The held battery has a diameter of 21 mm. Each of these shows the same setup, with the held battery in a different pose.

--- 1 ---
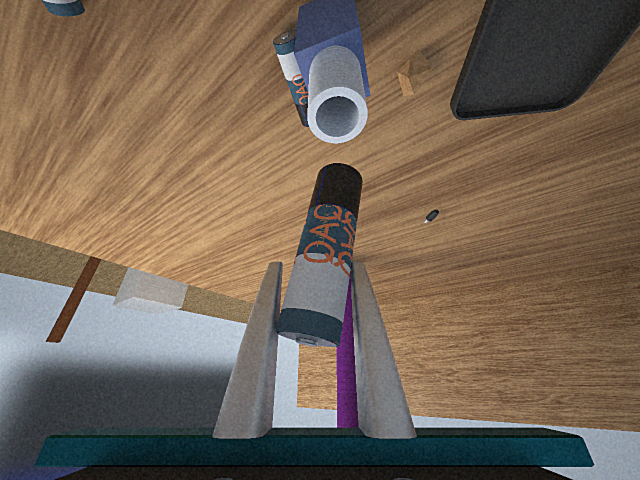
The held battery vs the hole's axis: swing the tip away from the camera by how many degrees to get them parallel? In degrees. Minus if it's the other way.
-1
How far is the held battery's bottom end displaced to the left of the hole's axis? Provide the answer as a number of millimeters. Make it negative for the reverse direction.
0
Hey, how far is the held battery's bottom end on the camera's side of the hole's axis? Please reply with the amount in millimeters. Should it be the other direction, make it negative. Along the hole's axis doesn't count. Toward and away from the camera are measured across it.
-3
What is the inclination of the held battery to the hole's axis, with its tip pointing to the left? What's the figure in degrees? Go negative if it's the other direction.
-11

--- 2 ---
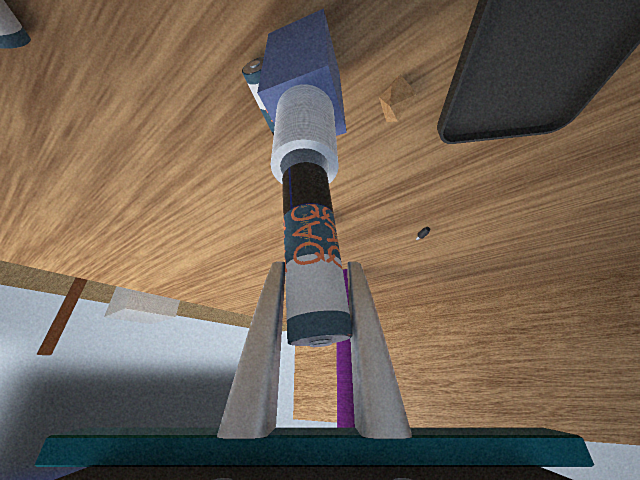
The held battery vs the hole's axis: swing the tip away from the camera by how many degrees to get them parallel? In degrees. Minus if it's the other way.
0
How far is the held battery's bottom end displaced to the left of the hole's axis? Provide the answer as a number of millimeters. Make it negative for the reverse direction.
0
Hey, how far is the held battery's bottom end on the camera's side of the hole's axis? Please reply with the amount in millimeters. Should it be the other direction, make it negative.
0
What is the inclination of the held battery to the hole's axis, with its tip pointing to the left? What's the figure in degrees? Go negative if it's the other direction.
4

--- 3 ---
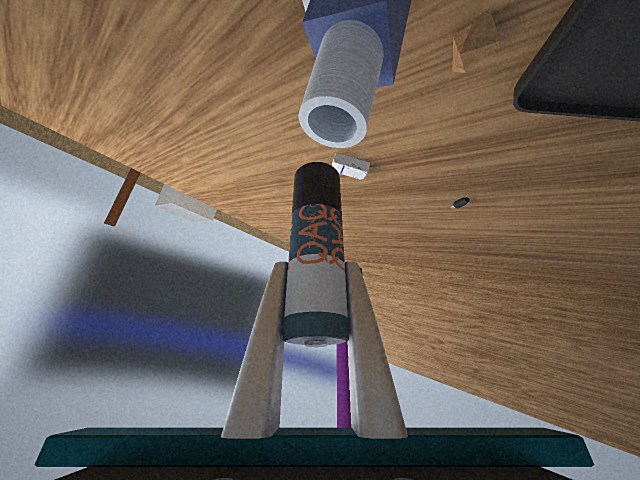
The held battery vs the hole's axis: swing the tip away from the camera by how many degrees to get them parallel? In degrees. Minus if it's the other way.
-18
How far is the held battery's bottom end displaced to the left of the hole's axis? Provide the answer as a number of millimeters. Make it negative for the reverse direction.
0
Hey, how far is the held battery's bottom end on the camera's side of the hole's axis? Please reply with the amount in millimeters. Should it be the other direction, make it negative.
-6
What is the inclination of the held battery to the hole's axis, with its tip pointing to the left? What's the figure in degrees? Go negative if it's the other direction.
11

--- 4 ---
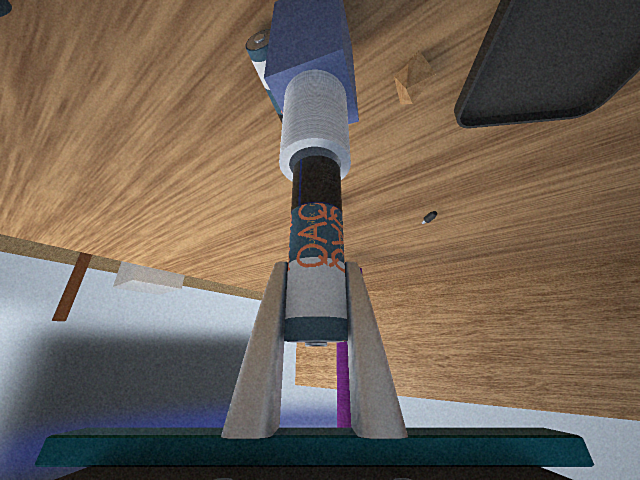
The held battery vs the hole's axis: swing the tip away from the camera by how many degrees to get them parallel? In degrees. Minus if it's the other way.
0
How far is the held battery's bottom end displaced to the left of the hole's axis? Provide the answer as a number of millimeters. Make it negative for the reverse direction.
-1
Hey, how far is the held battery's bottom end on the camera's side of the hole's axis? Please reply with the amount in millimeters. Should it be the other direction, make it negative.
0
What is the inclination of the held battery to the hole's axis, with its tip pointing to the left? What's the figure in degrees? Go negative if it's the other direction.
0

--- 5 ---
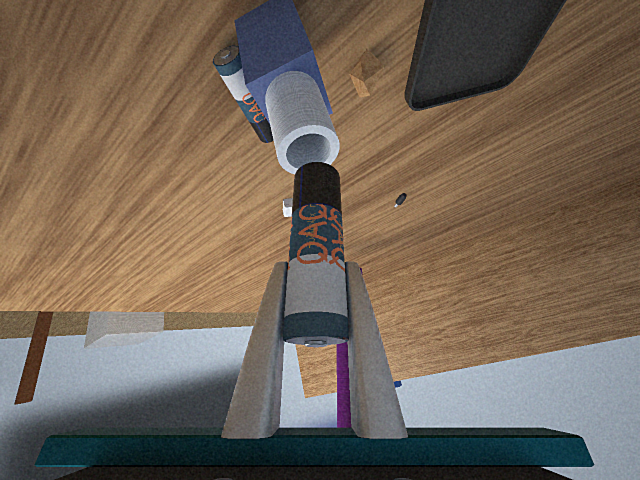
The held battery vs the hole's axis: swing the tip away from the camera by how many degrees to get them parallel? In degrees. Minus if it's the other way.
-6
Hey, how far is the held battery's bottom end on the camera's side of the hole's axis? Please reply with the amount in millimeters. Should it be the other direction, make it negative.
3
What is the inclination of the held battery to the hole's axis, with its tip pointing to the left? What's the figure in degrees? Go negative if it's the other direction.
-13

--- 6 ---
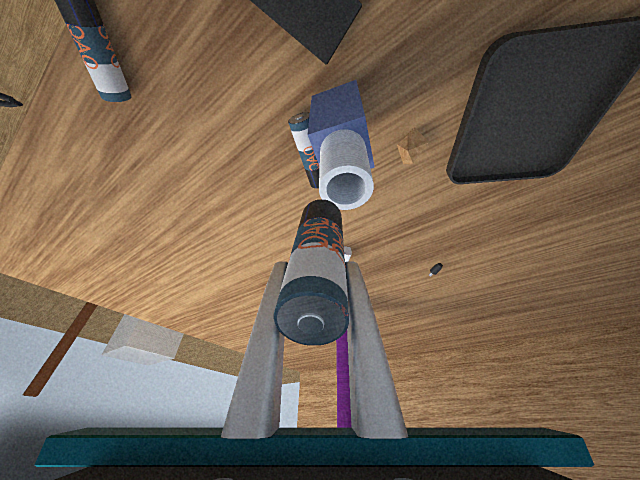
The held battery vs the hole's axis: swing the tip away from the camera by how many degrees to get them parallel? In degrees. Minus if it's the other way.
-20
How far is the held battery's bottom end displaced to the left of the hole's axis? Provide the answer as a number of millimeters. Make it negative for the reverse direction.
14
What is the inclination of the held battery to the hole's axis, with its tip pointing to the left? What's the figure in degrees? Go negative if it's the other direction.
0

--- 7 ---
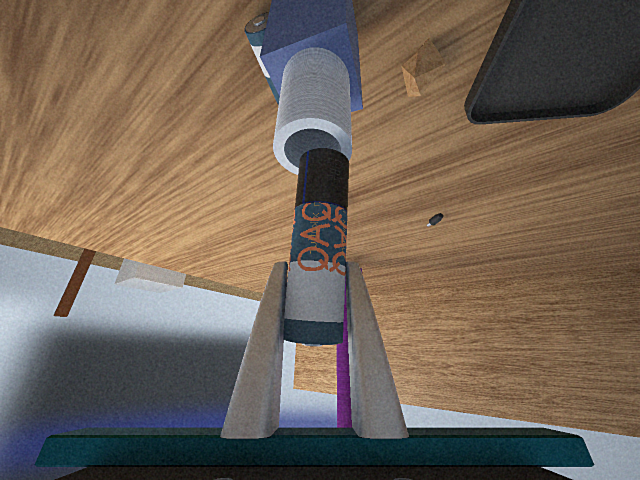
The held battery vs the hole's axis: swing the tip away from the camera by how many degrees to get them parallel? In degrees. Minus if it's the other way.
8
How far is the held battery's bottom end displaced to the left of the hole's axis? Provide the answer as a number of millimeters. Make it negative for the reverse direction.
-5
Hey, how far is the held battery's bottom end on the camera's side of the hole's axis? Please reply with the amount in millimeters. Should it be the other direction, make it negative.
-4
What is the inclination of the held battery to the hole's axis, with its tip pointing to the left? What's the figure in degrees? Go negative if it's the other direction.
-2

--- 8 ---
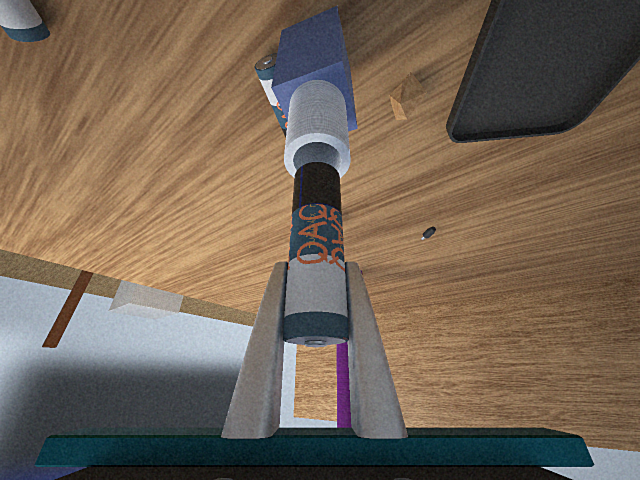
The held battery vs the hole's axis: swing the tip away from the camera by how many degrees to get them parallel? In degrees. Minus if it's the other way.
0
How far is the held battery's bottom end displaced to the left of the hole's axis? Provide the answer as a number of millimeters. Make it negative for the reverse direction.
0
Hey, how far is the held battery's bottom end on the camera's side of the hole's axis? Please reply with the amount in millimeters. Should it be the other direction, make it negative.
0
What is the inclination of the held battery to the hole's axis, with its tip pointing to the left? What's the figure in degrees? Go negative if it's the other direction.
0
